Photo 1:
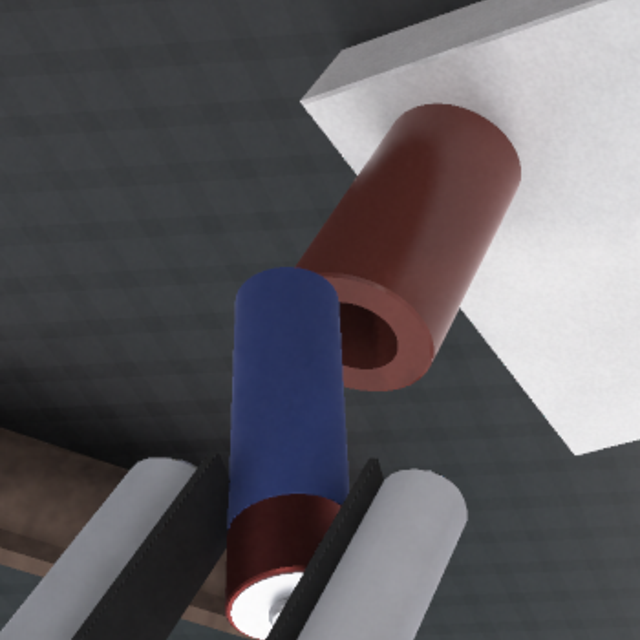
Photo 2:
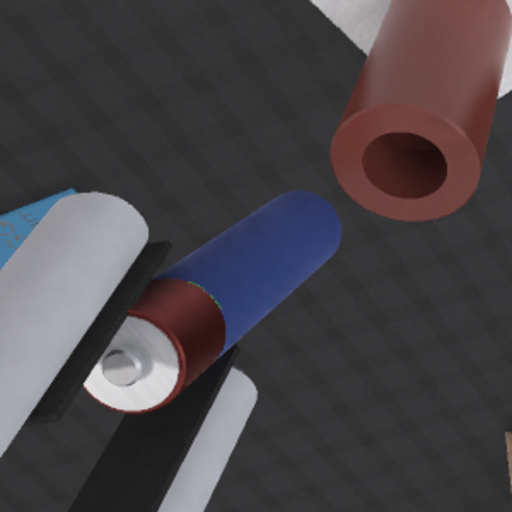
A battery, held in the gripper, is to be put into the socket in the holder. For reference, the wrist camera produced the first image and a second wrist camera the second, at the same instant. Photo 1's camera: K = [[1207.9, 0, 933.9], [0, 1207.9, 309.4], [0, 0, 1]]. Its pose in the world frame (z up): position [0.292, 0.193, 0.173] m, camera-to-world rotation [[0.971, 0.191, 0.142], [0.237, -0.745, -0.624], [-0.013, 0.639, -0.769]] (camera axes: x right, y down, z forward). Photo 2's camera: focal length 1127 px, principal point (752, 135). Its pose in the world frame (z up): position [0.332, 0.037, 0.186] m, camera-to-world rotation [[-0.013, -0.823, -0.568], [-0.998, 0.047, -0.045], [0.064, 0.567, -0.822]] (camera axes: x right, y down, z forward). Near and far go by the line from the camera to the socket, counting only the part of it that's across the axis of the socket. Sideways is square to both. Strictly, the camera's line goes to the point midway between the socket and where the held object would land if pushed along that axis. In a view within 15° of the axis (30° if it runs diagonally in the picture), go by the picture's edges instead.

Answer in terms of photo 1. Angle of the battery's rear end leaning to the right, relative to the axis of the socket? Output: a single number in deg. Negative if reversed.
+19
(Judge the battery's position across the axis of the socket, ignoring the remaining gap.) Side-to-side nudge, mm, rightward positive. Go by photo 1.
8.1 mm
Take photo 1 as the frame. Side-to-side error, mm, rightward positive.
-8.1 mm
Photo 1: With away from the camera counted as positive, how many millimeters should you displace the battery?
9.8 mm
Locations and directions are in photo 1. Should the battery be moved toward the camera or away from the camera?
away from the camera
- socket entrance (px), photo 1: (352, 336)
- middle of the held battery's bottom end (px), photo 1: (288, 300)
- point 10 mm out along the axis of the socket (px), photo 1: (320, 390)
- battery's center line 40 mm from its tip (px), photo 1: (291, 573)
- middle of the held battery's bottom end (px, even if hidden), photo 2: (302, 228)
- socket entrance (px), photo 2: (405, 166)
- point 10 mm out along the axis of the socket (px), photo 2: (390, 211)
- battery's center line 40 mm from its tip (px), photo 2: (148, 347)
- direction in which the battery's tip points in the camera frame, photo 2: [-0.02, -0.21, 0.98]
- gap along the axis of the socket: 8.5 mm
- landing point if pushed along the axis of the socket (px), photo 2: (318, 189)
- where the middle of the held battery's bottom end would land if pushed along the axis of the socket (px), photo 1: (317, 256)
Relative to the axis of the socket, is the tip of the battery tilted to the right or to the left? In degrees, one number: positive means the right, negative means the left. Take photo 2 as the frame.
+12
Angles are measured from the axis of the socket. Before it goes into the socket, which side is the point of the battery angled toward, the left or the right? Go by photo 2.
It's angled toward the right.
